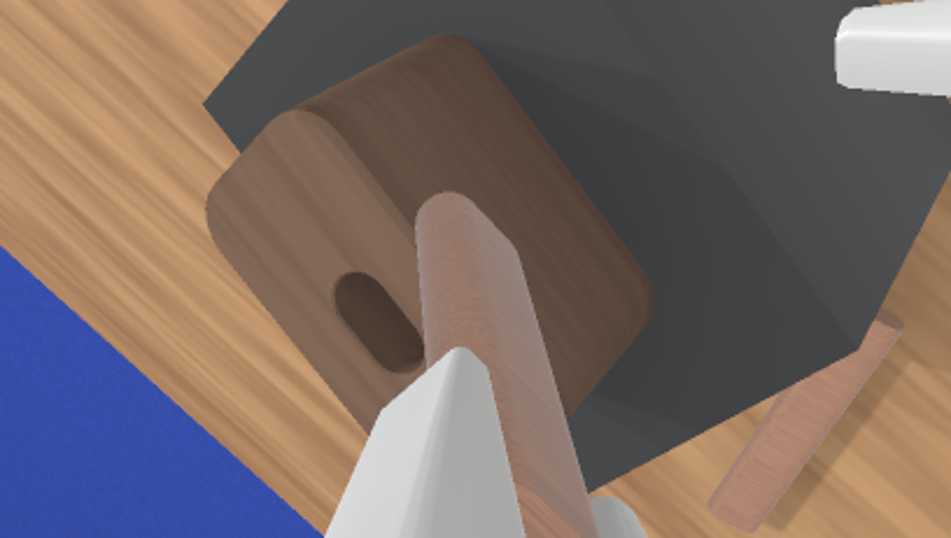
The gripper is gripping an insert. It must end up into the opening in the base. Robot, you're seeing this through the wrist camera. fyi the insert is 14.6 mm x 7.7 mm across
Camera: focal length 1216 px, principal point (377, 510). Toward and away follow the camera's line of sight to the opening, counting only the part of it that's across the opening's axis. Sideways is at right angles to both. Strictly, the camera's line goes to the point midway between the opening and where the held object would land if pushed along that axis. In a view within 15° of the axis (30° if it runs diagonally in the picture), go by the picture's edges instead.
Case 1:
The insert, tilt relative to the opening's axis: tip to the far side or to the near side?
far side
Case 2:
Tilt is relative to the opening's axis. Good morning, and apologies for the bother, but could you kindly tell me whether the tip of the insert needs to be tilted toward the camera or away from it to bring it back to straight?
Toward
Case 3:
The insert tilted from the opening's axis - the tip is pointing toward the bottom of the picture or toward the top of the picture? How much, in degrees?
17 degrees up
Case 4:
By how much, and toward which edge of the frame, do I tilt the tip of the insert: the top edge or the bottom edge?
17° toward the bottom edge
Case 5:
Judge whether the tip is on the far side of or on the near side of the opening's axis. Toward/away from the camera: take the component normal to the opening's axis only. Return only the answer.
near side
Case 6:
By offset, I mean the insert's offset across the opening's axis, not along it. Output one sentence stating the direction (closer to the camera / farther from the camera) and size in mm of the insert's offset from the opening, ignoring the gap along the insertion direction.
The insert is 20.9 mm closer to the camera.
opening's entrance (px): (378, 325)
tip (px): (467, 243)
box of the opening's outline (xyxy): [333, 273, 423, 375]
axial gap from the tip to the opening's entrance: 2.9 mm
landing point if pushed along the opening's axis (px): (478, 235)
